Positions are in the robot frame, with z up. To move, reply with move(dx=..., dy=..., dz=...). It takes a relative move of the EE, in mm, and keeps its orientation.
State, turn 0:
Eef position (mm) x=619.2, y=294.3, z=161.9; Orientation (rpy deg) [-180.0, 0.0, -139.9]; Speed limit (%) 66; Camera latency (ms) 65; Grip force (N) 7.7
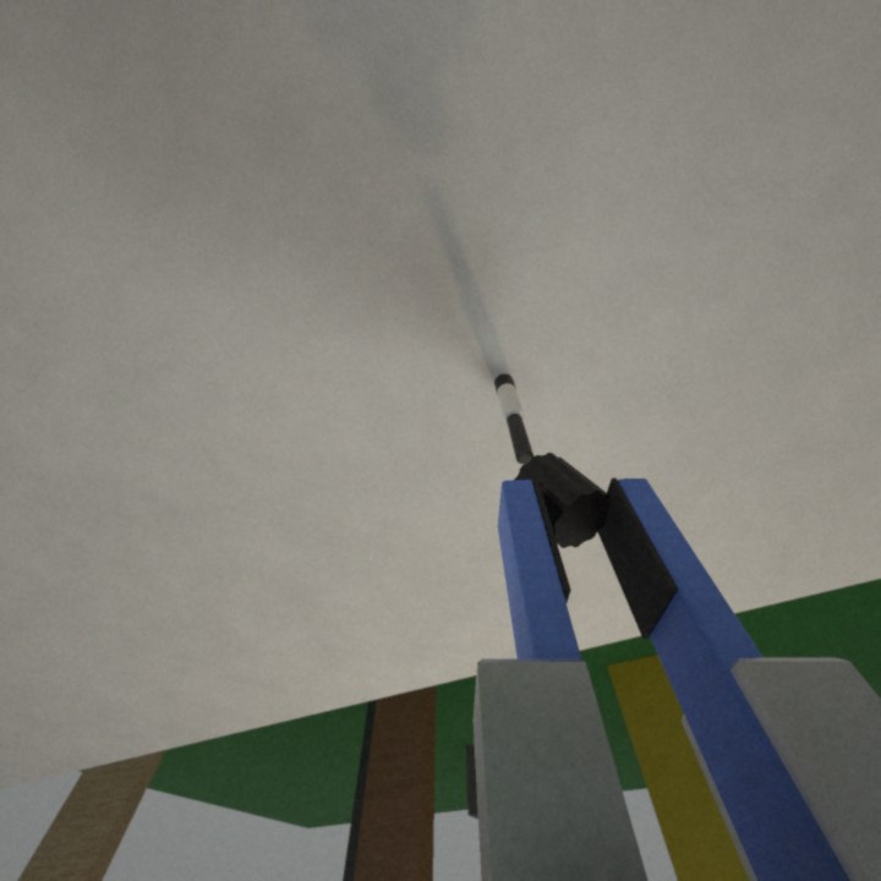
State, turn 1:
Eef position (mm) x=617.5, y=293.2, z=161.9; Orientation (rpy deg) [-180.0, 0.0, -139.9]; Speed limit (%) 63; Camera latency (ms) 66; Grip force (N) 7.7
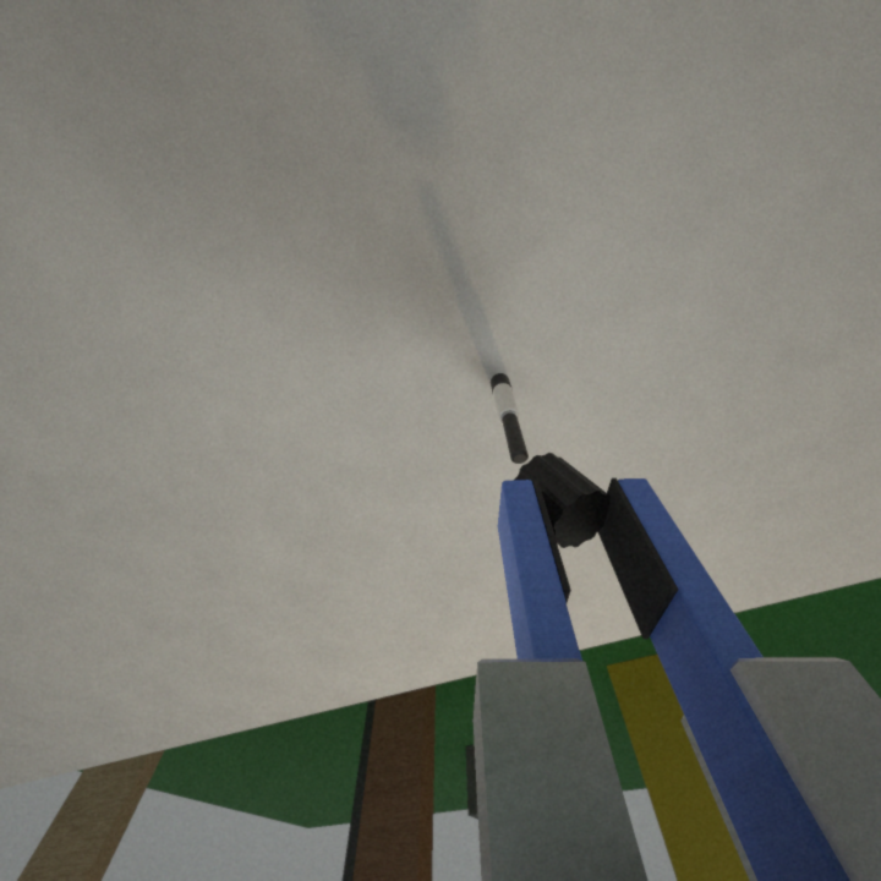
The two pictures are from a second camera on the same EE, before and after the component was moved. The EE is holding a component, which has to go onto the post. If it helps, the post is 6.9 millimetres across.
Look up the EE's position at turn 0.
x=619.2, y=294.3, z=161.9
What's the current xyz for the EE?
x=617.5, y=293.2, z=161.9
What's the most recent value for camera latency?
66 ms
